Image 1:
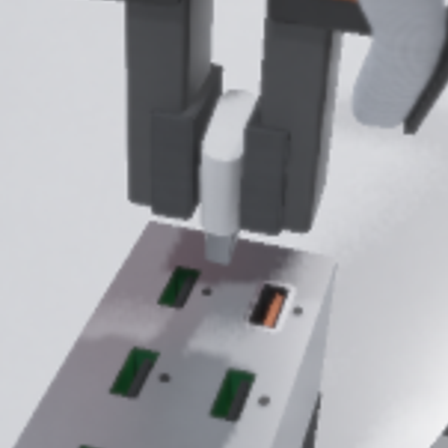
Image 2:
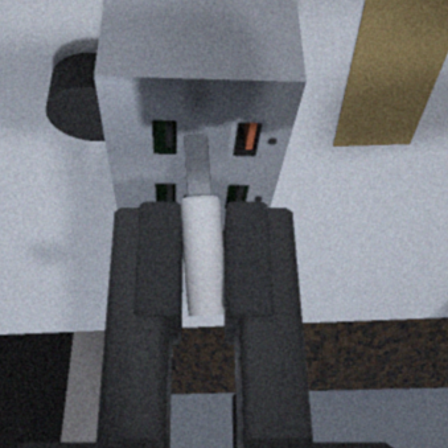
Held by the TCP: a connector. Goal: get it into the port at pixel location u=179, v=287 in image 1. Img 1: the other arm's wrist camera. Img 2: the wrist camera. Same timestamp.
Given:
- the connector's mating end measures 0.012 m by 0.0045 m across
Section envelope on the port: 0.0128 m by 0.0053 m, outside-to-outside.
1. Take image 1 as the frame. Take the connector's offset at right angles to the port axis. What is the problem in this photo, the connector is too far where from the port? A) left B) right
B
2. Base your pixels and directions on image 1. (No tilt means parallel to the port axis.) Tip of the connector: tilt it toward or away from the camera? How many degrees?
Toward, 20°
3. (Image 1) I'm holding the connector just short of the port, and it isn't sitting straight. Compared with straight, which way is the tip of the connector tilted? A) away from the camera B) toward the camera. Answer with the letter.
A
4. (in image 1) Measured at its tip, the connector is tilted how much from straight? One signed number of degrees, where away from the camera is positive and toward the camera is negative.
+20°
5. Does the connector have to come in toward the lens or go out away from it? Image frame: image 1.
in
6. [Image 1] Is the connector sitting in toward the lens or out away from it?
out
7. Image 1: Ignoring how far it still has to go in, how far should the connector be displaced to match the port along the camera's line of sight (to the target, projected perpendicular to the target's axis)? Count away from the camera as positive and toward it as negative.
-6.5 mm
